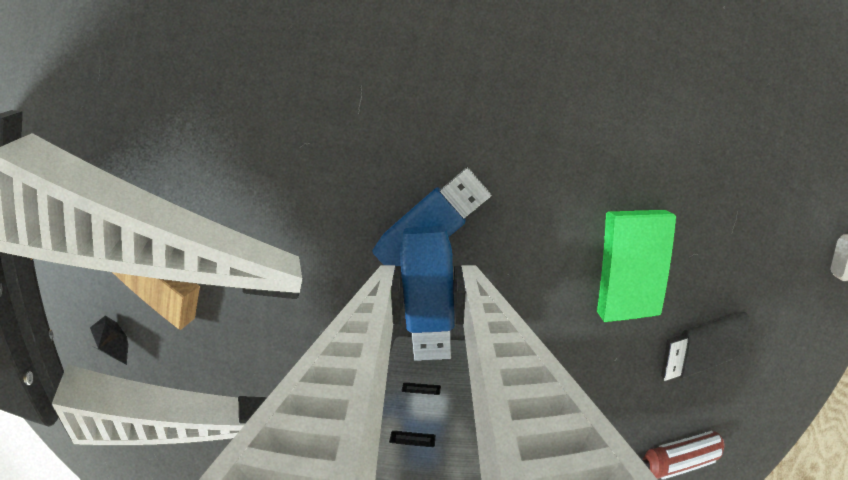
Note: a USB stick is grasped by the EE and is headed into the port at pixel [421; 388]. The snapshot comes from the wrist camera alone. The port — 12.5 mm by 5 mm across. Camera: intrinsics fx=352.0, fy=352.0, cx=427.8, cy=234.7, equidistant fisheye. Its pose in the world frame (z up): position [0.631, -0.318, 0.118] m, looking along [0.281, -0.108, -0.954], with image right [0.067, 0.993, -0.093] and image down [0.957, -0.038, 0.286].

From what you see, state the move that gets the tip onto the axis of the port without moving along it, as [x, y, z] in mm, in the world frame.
[-0.3, -2.8, 7.9]
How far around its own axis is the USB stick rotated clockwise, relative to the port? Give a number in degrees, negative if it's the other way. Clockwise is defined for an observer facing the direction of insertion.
-5
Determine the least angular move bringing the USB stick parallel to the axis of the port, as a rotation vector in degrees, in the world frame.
[0, 0, -5]
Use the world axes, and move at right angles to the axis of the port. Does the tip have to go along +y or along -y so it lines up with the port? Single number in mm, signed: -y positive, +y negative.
2.8
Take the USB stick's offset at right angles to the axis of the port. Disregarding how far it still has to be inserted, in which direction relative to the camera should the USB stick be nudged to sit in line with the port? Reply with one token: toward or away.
toward
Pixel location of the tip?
(432, 356)
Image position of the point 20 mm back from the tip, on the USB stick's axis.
(429, 302)
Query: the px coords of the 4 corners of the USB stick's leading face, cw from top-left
(414, 353), (450, 351), (451, 359), (414, 360)
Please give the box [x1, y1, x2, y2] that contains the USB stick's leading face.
[414, 351, 451, 360]
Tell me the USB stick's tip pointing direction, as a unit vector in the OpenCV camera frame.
[0.06, 0.96, 0.28]
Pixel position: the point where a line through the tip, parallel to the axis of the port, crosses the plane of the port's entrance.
(432, 374)
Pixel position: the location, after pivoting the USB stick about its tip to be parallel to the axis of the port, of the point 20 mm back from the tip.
(434, 303)
